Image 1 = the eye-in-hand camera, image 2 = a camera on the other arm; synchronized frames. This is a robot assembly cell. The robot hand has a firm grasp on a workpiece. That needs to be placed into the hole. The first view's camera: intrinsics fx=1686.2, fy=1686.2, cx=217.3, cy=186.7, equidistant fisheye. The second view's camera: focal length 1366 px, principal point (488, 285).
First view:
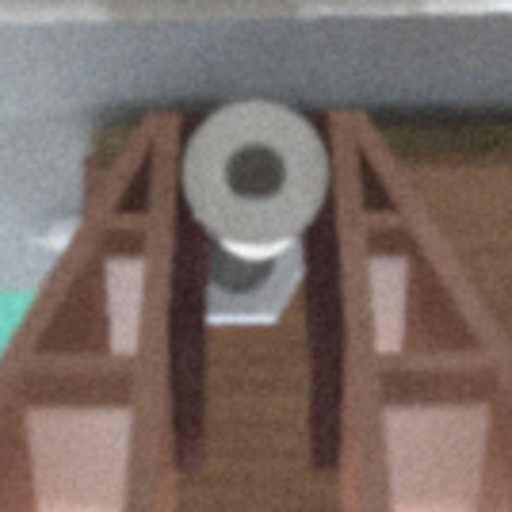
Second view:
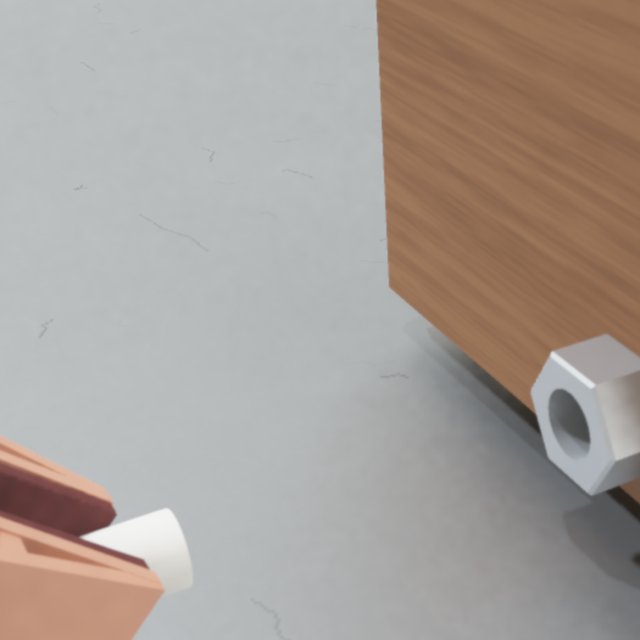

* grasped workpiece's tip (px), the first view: (255, 213)
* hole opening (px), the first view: (238, 257)
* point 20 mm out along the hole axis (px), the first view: (236, 240)
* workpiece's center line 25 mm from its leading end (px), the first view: (255, 173)
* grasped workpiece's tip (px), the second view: (177, 547)
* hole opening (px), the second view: (568, 424)
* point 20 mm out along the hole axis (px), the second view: (402, 483)
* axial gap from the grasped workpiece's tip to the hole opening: 0.0426 m
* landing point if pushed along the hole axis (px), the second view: (558, 416)
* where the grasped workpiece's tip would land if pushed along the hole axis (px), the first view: (256, 257)
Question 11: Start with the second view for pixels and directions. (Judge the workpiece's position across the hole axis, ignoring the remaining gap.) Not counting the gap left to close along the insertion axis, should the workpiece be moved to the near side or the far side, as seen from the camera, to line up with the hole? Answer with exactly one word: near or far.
near
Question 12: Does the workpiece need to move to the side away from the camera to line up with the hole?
No
